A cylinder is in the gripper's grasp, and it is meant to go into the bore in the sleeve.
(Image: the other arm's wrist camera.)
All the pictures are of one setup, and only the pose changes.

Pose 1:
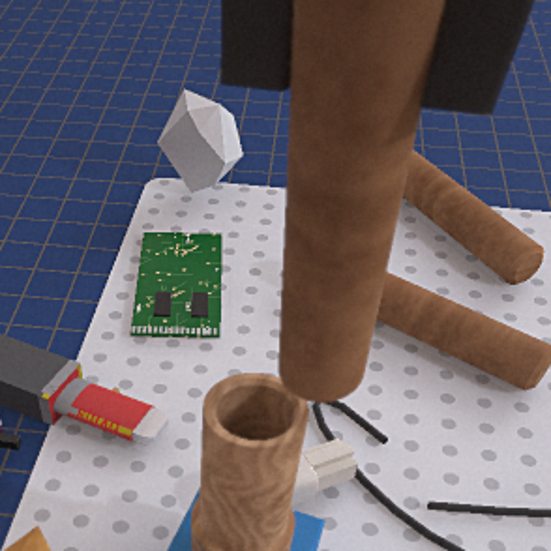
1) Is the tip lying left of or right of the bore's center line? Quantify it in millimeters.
12 mm right

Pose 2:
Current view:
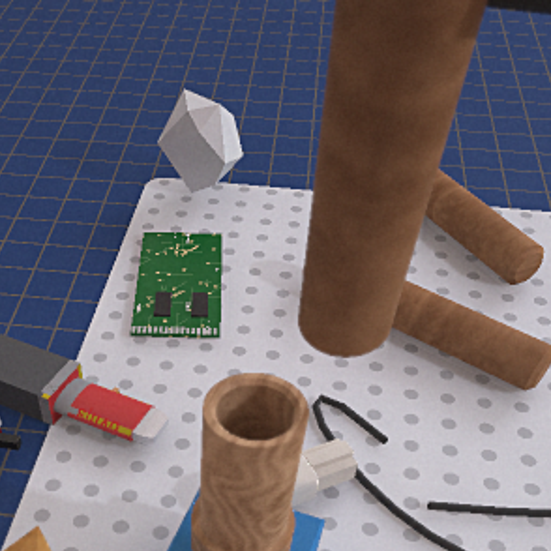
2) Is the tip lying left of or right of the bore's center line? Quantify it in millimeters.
14 mm right

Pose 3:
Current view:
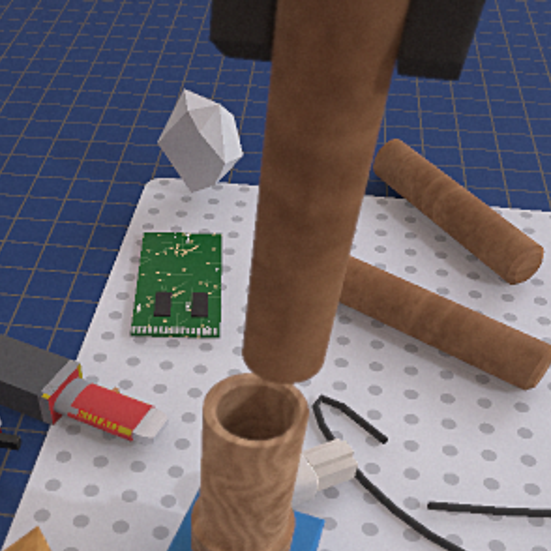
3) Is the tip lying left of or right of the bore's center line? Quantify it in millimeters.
4 mm right
